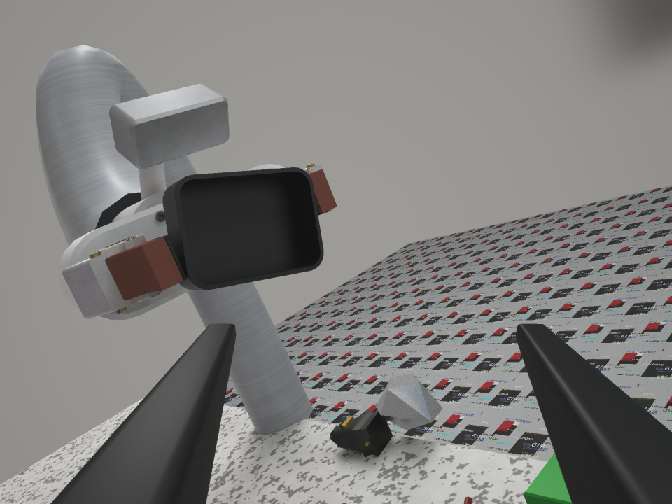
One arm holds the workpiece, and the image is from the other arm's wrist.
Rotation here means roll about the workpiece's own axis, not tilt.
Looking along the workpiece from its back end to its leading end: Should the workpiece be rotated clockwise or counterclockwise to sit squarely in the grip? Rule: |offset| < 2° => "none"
clockwise
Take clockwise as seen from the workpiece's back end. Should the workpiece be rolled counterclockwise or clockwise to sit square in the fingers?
clockwise
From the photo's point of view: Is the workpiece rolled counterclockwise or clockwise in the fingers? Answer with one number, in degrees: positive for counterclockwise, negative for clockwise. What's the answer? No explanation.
-16
